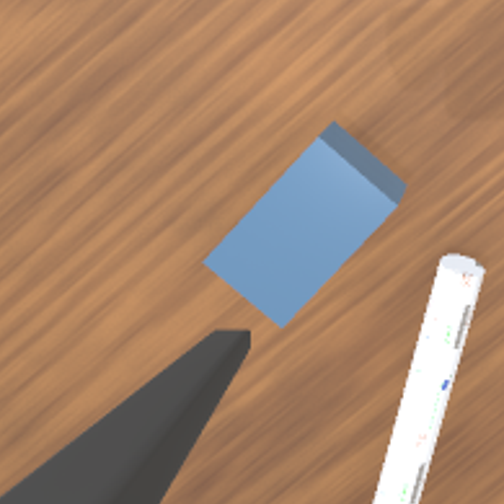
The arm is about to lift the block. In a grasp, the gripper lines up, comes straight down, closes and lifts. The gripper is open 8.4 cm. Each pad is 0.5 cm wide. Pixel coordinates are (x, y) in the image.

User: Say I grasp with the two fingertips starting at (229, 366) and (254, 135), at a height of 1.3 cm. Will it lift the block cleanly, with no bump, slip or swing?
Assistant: No.
